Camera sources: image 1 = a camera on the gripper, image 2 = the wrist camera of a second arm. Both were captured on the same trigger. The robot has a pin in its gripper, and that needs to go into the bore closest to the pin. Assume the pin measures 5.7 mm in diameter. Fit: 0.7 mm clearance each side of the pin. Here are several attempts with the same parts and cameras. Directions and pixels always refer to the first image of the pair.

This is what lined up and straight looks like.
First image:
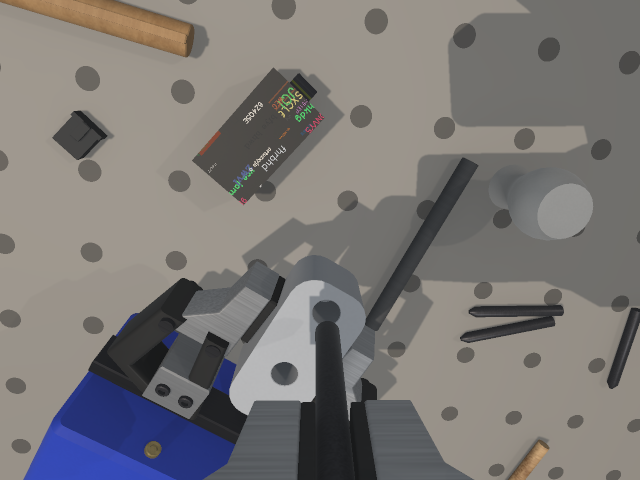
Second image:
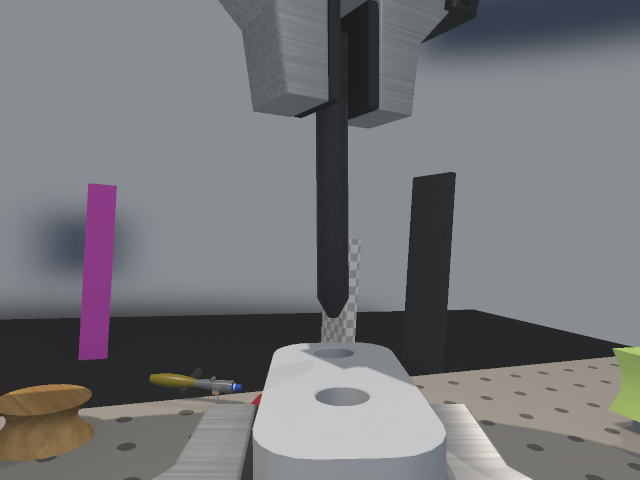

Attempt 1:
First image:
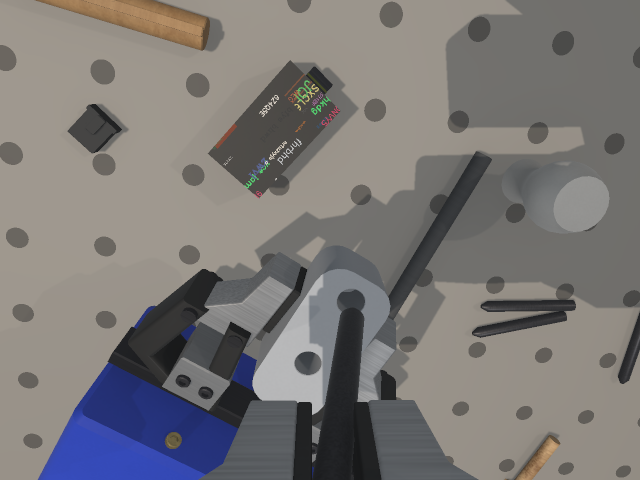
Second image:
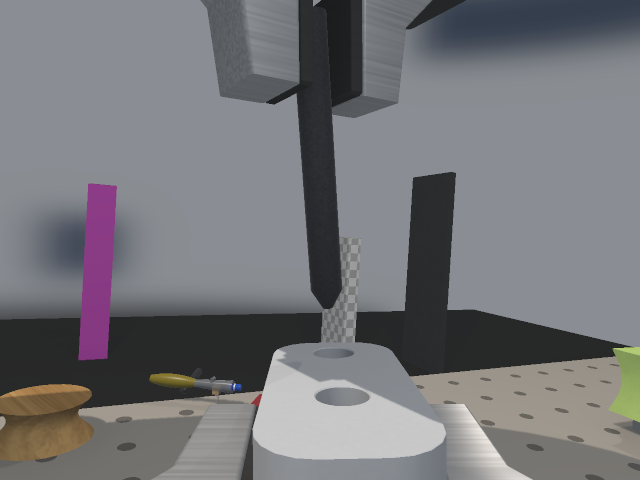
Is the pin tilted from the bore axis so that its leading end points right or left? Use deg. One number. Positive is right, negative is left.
9

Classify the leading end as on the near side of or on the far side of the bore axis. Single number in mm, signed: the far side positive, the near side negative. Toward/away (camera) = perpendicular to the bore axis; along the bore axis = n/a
-1.5

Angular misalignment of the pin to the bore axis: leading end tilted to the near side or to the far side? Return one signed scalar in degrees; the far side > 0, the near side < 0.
-5

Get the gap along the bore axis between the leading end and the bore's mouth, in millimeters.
8.0
